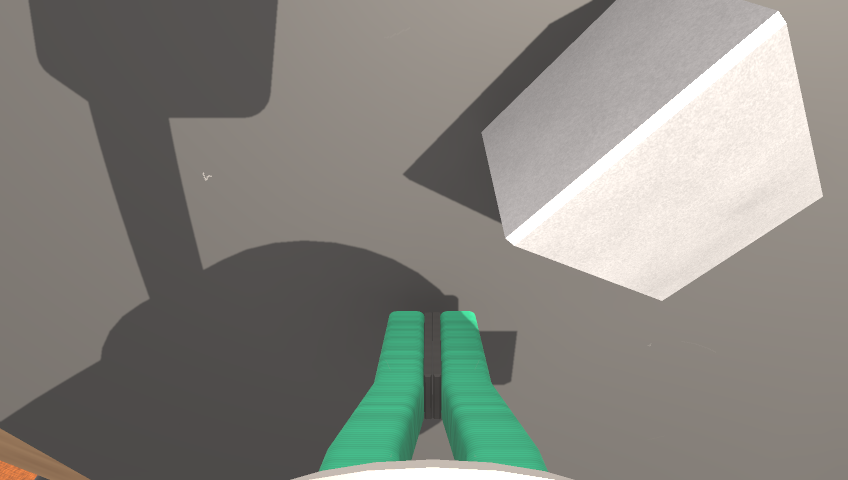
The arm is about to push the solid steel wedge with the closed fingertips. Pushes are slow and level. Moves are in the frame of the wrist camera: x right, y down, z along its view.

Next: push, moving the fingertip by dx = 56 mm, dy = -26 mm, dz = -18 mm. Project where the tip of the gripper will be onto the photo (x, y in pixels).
[678, 234]

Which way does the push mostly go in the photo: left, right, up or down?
right

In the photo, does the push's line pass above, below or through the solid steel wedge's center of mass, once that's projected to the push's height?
Below it

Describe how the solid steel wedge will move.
It slides, and turns counterclockwise by about 35° (seen from above).
